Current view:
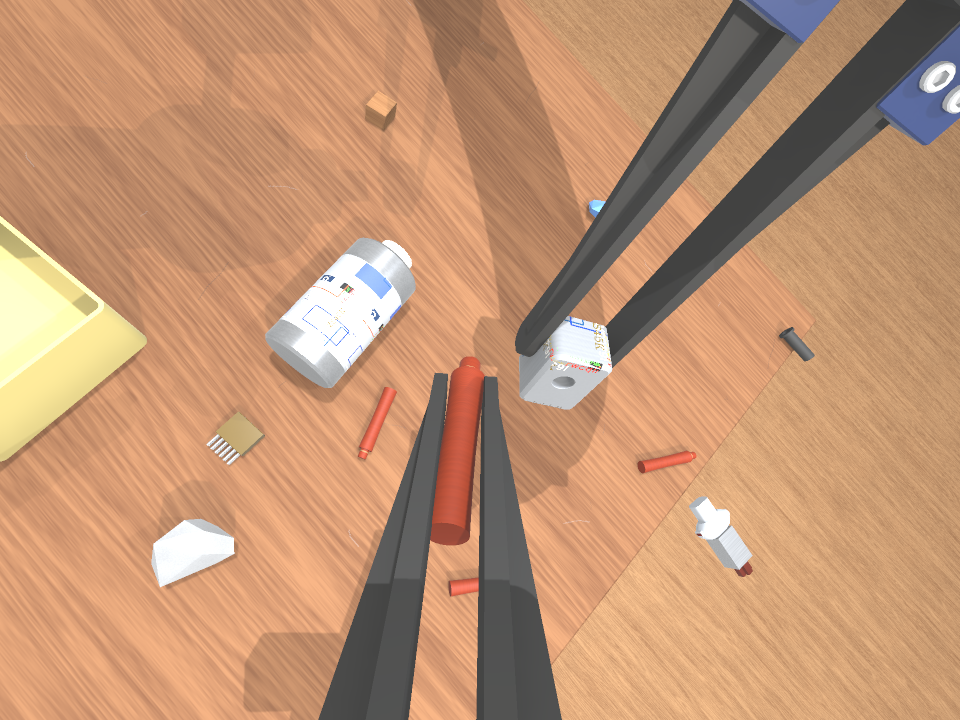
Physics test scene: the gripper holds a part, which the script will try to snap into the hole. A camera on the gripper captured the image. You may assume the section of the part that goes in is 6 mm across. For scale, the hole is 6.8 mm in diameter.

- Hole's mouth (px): (563, 382)
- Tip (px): (470, 363)
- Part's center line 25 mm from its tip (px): (460, 433)
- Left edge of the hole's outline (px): (552, 382)
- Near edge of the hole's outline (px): (564, 376)
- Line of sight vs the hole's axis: 58°
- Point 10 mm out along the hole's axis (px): (565, 412)
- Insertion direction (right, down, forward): [0.04, -0.82, 0.57]
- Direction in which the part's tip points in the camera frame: [0.08, -0.68, 0.73]
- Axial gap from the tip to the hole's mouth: 0.7 mm

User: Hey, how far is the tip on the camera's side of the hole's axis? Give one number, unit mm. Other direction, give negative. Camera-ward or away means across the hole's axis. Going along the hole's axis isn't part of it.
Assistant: +11.5

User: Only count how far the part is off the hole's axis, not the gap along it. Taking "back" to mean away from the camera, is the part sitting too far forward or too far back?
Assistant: too far forward

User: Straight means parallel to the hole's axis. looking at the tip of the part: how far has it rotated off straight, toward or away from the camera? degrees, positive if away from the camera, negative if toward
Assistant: +12°

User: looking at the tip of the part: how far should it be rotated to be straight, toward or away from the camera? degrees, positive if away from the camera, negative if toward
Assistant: -12°

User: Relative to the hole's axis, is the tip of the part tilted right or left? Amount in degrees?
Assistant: 2° right
